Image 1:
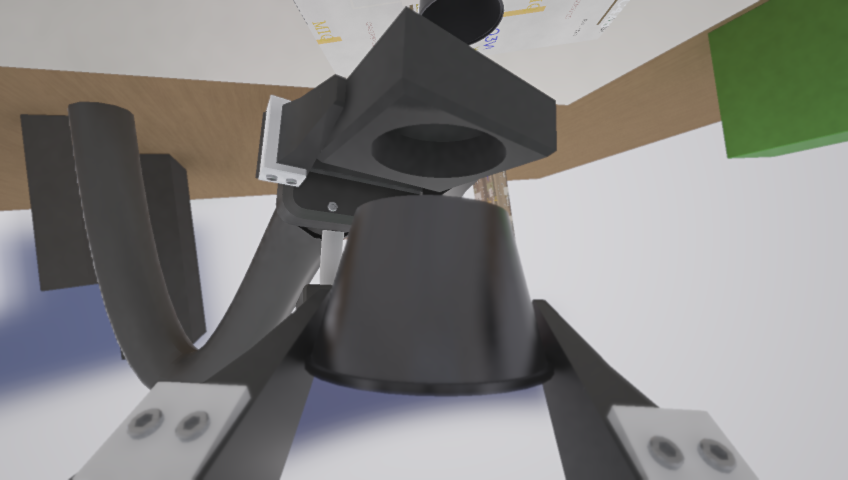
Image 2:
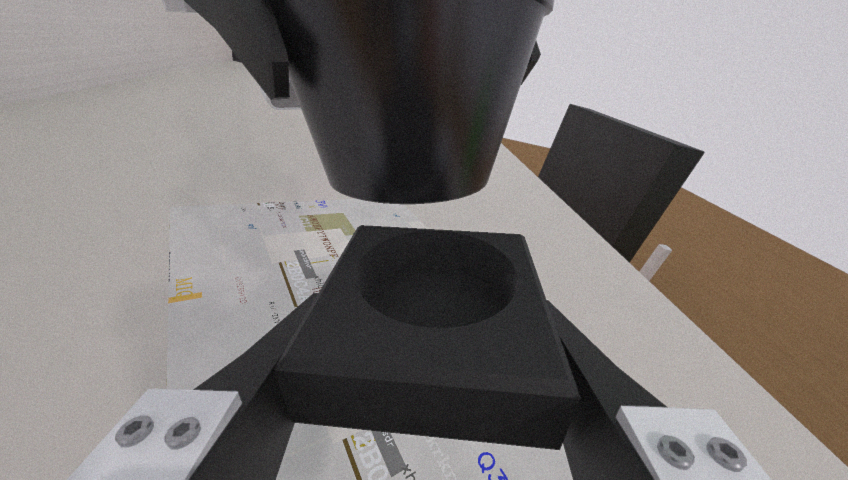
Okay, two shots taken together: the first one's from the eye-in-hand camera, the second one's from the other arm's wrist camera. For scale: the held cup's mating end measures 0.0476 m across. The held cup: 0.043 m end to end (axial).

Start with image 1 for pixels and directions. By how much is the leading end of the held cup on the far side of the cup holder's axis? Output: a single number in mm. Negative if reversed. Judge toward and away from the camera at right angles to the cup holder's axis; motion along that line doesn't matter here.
-14.6

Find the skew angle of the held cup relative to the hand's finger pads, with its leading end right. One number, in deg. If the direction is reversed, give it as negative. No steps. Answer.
-1

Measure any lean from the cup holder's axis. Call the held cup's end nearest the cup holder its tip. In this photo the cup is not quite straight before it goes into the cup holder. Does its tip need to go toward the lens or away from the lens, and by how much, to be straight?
Toward the lens, 2°

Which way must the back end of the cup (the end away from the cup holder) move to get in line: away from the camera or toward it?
Away from the camera

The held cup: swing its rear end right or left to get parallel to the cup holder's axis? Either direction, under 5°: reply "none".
none

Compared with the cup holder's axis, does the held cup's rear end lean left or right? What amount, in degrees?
right, 1°

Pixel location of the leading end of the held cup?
[431, 217]

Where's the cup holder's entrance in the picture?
[437, 156]

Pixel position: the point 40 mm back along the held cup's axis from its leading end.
[428, 349]

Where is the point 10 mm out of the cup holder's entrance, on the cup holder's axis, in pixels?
[436, 182]

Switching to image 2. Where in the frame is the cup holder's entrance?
[436, 269]

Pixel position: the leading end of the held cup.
[409, 175]

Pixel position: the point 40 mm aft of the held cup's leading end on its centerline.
[407, 19]

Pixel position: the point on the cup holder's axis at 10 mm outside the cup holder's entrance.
[437, 241]

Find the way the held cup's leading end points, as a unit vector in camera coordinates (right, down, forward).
[-0.01, 0.89, 0.46]

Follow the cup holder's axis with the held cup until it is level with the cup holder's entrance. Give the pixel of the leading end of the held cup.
[410, 249]

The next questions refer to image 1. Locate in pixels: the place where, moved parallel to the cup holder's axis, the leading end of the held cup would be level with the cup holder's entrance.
[434, 139]

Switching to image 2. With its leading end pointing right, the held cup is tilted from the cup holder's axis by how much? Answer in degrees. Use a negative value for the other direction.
0
